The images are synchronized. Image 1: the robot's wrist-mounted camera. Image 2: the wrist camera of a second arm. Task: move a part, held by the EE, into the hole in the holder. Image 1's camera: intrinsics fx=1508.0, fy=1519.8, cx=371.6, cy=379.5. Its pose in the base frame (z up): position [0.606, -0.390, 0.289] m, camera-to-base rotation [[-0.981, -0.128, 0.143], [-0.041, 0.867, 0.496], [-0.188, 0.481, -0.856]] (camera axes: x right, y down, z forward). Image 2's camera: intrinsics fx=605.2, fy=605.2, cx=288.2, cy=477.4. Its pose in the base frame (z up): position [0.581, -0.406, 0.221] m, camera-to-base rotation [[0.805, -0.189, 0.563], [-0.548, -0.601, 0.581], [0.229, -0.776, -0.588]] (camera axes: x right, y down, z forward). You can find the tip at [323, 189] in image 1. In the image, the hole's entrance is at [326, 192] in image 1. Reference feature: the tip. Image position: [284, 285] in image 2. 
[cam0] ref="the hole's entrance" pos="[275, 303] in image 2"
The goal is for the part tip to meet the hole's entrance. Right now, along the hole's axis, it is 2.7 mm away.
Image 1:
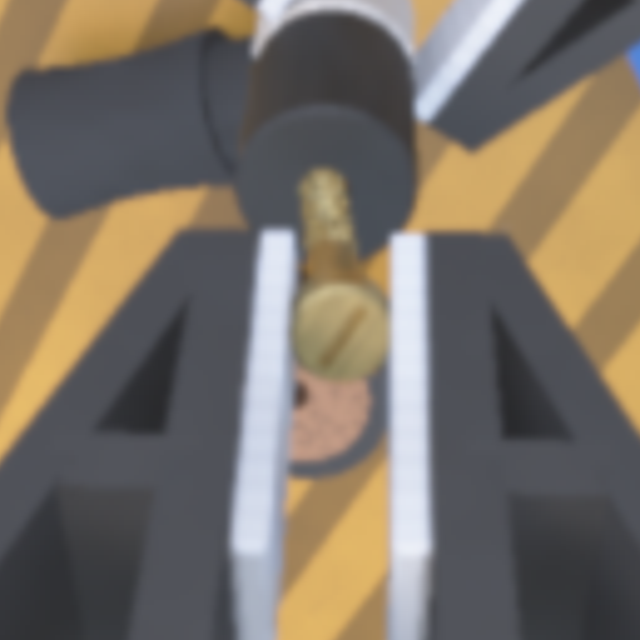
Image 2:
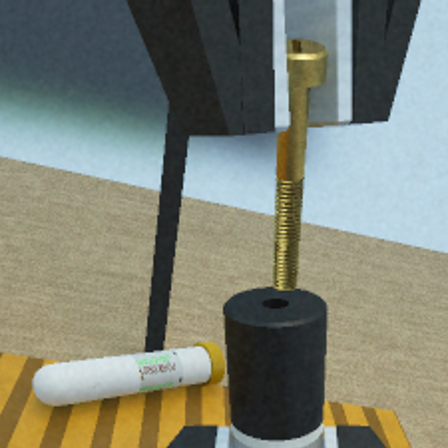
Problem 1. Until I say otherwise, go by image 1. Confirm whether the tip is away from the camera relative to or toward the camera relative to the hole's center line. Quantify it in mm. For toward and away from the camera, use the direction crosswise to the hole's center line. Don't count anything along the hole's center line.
Toward, 1.8 mm

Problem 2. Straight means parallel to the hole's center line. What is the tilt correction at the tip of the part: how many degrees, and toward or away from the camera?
11.9° toward the camera

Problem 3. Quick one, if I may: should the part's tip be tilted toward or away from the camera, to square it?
Toward

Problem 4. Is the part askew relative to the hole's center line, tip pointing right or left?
Left

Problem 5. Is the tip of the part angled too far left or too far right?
Too far left

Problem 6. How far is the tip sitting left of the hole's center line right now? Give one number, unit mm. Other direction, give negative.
0.2
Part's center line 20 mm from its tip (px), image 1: [338, 309]
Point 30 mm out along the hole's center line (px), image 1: [307, 483]
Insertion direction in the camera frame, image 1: [0.01, -0.61, 0.79]
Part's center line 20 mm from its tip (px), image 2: [294, 92]
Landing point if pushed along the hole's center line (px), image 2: [284, 307]
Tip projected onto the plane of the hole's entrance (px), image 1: [324, 169]

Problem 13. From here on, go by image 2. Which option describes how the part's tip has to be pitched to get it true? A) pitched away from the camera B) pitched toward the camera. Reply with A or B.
B

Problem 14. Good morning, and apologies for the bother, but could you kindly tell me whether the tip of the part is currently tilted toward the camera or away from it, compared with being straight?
Away

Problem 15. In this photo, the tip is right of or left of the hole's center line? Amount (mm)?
Right, 1.1 mm

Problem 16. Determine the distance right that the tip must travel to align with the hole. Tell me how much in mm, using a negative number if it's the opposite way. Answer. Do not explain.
-1.1
